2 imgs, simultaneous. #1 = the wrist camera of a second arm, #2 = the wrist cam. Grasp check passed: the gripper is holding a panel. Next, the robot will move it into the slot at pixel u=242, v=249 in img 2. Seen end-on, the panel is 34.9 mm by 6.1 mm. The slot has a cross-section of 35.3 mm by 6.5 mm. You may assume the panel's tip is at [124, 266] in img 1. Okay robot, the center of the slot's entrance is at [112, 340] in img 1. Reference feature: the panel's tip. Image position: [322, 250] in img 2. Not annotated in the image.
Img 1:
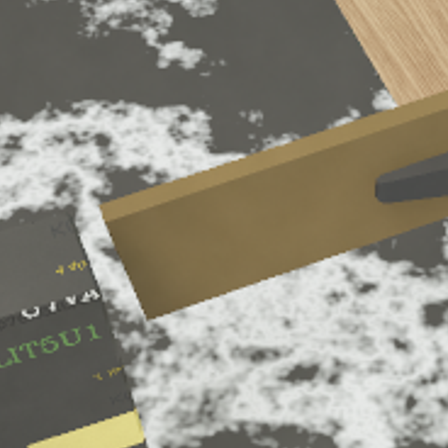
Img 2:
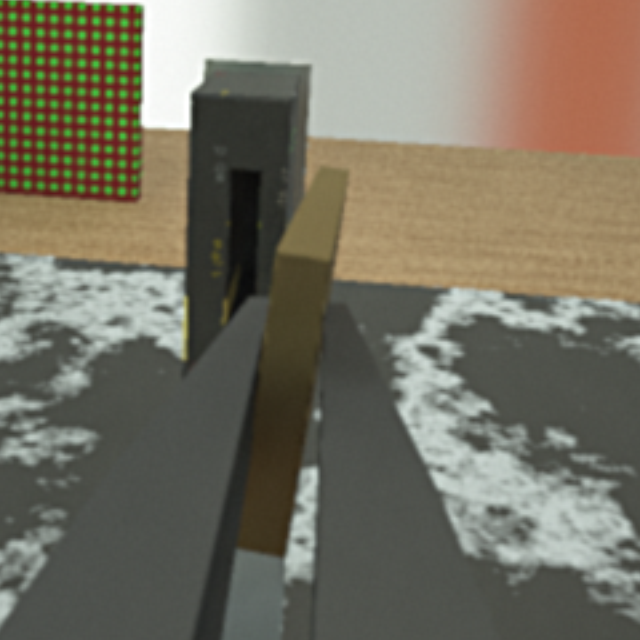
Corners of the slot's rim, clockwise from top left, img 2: [230, 169], [261, 171], [254, 326], [225, 324]
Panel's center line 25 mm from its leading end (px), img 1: [221, 233]

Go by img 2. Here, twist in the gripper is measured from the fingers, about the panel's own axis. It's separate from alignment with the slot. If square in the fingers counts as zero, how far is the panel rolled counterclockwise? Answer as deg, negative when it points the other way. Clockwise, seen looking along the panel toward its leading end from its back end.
-5

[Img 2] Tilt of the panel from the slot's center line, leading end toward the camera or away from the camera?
Away

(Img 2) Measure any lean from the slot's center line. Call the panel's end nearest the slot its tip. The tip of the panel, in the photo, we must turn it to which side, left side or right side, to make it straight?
left

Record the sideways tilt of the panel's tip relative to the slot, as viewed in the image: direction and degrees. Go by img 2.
Right, 3°
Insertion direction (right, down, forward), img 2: [0.08, -0.18, 0.98]

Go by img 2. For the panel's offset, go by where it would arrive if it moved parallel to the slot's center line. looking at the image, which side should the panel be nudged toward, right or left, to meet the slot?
left

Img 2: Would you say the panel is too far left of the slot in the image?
No

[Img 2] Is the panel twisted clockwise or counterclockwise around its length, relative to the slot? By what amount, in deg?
5° clockwise

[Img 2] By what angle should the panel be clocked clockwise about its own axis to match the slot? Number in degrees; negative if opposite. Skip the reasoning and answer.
-5
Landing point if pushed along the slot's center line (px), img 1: [89, 276]
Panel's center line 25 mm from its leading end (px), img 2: [315, 277]

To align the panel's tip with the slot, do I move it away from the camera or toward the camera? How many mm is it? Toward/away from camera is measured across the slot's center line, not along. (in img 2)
6.0 mm away

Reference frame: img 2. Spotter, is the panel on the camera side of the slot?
Yes
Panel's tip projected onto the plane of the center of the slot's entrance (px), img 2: [323, 238]
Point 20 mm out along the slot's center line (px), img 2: [232, 279]
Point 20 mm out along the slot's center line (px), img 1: [193, 315]
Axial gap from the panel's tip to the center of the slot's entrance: 8.7 mm

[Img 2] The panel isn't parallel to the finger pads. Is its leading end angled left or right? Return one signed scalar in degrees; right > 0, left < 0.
2

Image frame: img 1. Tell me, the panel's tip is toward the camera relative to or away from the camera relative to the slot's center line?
Away

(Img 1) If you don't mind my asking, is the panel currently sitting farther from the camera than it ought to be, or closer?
farther
